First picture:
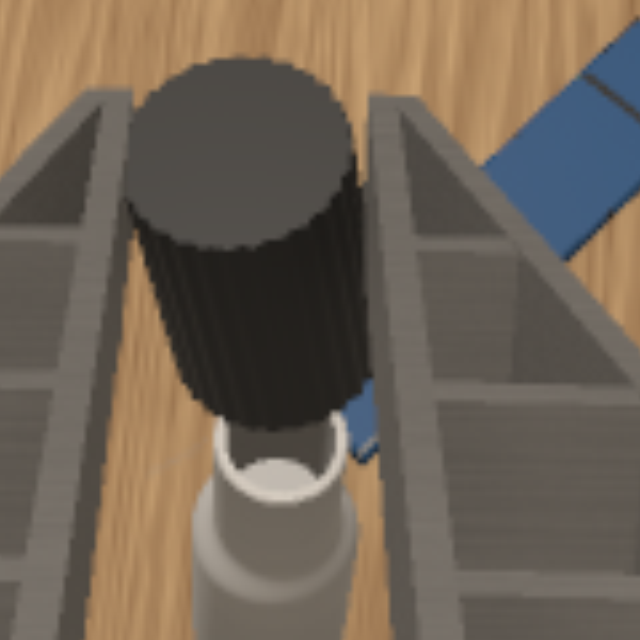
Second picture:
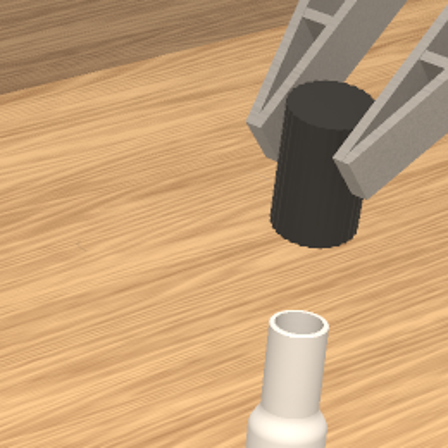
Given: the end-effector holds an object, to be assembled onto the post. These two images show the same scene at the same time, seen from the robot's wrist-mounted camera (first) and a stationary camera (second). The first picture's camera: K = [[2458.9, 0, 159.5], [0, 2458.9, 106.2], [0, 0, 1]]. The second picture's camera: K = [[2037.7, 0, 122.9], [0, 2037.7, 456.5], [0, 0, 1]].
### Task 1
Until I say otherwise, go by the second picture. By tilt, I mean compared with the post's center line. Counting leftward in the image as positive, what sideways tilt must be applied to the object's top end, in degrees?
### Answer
2°
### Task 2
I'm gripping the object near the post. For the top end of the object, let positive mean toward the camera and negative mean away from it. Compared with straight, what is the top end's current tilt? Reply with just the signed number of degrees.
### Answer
11
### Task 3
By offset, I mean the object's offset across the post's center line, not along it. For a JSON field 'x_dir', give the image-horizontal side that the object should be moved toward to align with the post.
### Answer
left
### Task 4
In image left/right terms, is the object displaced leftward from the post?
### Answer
No
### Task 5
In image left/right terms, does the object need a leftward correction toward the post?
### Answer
Yes
